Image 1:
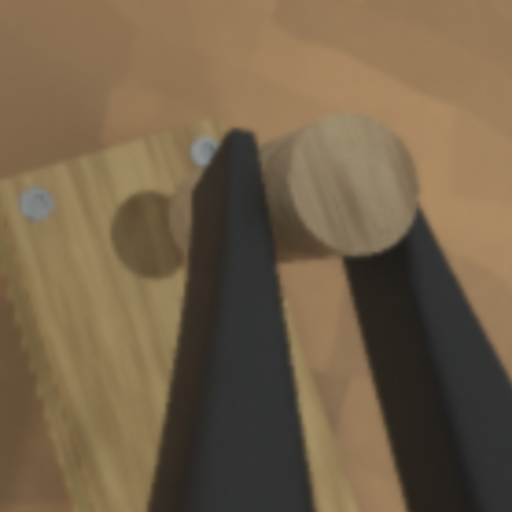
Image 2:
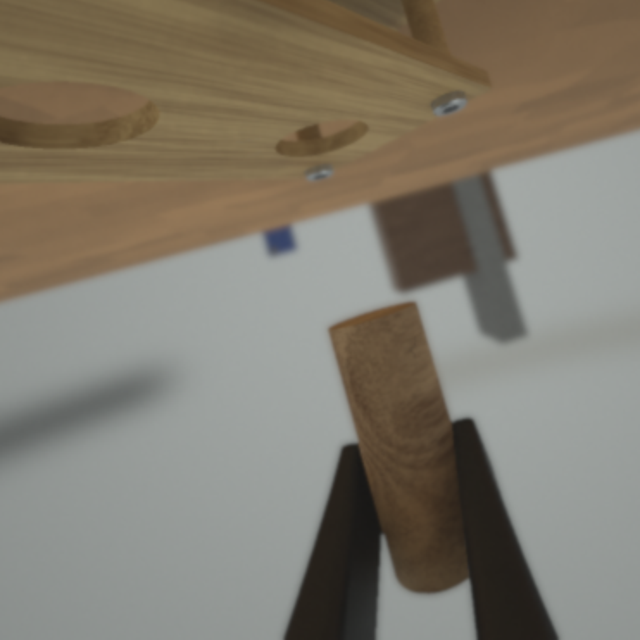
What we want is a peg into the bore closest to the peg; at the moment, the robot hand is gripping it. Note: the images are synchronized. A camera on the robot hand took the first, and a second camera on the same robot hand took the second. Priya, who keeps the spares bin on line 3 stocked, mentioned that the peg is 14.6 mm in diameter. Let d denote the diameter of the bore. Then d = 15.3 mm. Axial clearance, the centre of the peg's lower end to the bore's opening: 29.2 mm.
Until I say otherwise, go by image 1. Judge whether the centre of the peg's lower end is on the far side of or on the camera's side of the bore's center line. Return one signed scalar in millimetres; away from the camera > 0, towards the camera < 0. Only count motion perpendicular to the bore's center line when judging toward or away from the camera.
-0.1
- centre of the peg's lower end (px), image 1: (218, 218)
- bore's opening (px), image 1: (154, 234)
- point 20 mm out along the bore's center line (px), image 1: (195, 223)
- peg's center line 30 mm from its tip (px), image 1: (321, 191)
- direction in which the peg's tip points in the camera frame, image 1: [-0.25, 0.21, 0.95]
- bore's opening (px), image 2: (323, 139)
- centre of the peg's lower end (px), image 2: (372, 314)
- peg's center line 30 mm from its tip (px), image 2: (426, 506)
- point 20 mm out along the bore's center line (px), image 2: (356, 258)
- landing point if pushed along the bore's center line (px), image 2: (322, 139)
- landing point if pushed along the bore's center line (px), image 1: (153, 234)
